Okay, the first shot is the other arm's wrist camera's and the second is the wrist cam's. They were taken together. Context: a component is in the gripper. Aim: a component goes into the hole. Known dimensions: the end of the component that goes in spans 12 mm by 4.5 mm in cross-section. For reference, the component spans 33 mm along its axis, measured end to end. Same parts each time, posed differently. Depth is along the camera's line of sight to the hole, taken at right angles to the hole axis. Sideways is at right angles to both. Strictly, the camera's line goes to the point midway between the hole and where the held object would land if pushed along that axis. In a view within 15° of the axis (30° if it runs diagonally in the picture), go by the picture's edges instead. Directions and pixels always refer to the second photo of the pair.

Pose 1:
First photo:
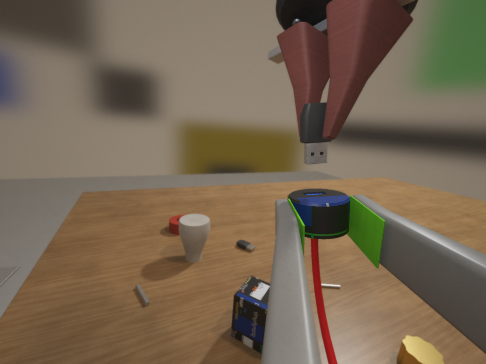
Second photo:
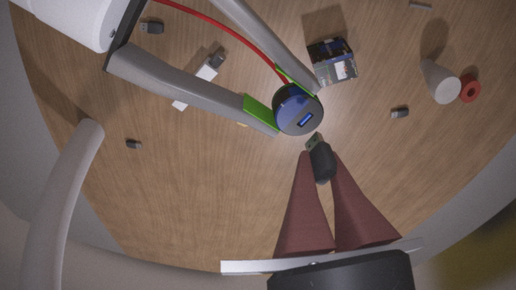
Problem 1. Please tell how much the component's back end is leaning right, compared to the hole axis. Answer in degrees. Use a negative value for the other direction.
-1
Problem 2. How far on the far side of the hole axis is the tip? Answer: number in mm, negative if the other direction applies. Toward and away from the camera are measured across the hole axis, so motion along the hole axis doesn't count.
2
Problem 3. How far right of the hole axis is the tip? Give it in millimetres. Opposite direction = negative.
0
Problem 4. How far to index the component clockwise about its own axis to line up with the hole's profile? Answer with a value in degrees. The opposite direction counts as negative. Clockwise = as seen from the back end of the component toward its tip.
5
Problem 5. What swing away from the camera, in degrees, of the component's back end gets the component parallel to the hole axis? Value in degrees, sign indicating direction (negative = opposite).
2
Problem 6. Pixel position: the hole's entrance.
(305, 119)
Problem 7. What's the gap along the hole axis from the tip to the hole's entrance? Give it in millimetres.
17 mm

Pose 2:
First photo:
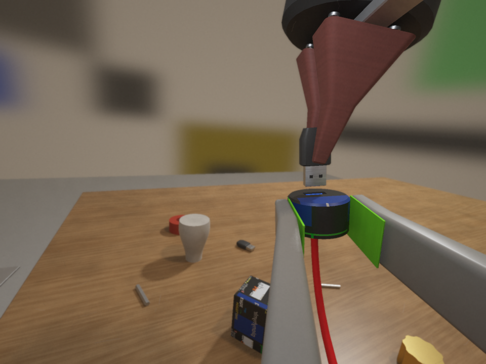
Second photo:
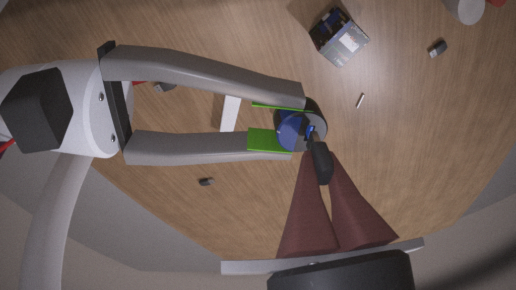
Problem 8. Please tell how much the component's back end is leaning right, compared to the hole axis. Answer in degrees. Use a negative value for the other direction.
0
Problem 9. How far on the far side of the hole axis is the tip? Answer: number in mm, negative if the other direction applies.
0
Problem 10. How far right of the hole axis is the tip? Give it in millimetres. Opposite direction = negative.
0
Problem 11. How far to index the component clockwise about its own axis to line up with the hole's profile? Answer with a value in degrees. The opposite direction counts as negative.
0
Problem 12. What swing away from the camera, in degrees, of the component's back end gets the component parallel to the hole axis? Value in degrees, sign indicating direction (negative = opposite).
0
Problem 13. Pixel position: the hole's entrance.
(309, 133)
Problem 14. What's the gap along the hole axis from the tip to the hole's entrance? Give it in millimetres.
5 mm

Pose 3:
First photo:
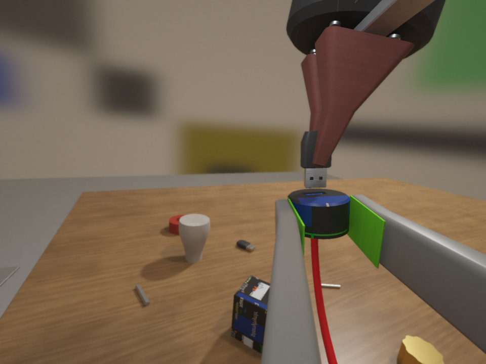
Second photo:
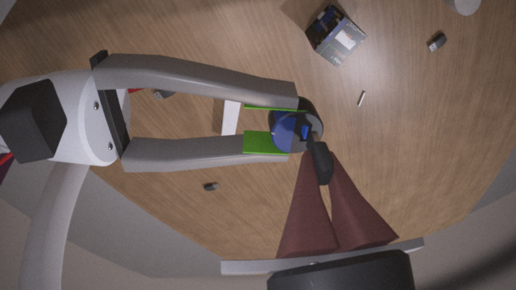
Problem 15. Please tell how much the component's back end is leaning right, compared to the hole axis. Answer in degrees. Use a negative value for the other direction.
-1
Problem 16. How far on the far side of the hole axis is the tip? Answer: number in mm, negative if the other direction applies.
3
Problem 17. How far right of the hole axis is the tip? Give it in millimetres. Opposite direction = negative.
3
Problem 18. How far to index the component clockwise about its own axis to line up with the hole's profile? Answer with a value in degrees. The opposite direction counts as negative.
-3
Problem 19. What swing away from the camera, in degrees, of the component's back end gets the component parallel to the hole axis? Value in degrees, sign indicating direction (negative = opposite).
-1
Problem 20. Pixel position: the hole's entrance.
(304, 133)
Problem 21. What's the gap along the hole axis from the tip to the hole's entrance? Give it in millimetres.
3 mm

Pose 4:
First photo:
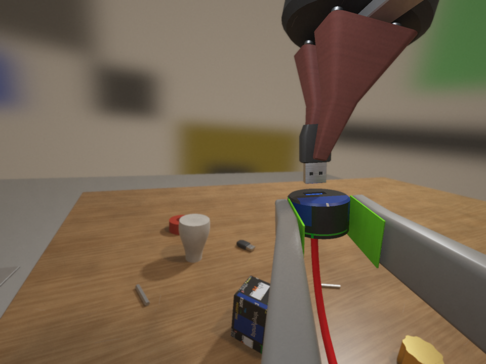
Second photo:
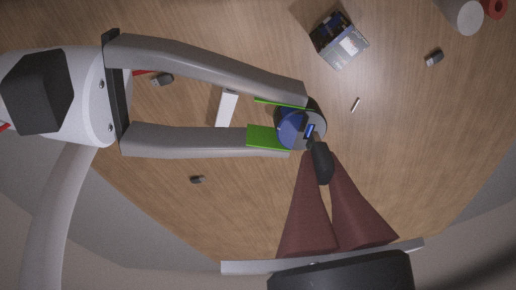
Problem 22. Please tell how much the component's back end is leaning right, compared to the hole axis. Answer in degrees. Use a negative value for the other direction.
0
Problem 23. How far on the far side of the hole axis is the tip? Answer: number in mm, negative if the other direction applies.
0
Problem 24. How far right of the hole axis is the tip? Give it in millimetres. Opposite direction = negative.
0
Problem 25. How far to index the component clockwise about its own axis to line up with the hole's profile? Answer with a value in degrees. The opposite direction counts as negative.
0
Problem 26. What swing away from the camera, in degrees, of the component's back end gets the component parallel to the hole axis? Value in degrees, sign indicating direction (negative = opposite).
0
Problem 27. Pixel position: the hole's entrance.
(309, 131)
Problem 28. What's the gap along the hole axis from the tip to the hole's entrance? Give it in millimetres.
6 mm
